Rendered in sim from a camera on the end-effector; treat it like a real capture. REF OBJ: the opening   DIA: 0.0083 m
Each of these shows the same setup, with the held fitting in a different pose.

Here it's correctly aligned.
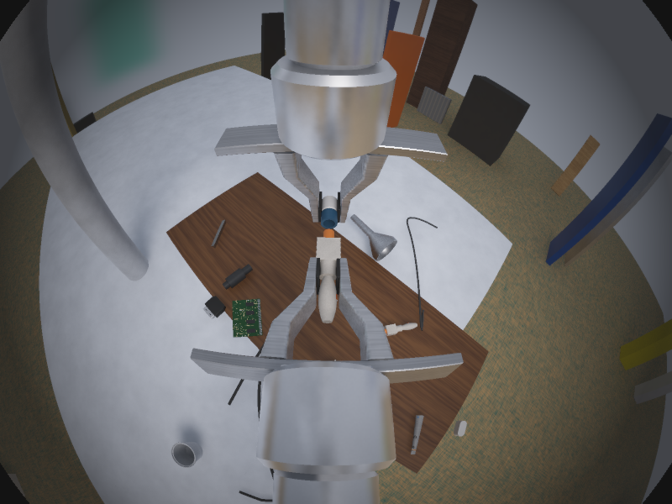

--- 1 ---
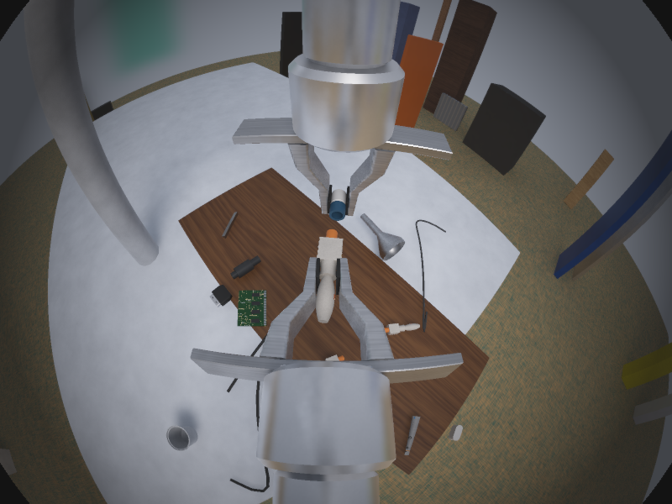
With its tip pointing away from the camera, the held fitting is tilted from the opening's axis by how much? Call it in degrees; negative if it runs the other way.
0
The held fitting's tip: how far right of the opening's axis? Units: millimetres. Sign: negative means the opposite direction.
-2
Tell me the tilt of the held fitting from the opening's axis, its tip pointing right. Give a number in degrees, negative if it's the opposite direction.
0
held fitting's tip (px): [332, 232]
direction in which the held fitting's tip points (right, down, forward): [0.07, -0.83, 0.55]

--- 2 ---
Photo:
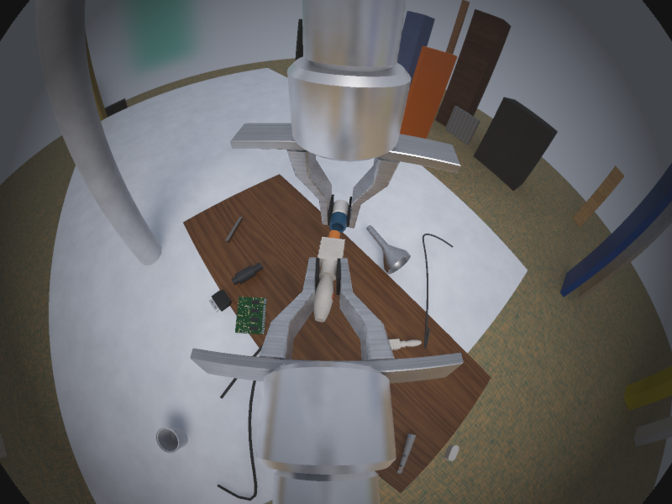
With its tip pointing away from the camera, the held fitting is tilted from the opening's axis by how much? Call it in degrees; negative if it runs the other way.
0
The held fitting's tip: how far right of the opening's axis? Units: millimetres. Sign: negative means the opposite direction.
-1
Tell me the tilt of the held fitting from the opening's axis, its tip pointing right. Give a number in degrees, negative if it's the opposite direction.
0
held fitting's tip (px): [334, 233]
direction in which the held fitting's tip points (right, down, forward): [0.13, -0.80, 0.58]

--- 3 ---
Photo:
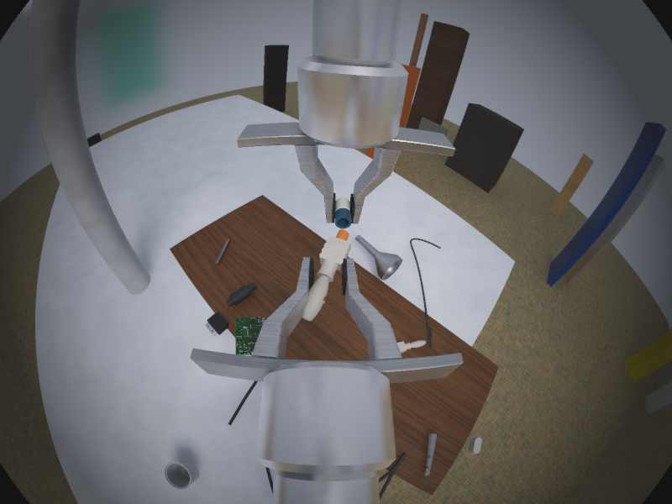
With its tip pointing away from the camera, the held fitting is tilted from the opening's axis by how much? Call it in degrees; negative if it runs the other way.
-12
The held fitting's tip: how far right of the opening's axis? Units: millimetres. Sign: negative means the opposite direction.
0
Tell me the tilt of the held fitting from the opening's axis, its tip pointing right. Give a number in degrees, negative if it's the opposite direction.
+22
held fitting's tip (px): [343, 232]
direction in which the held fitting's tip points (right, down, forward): [0.35, -0.82, 0.45]
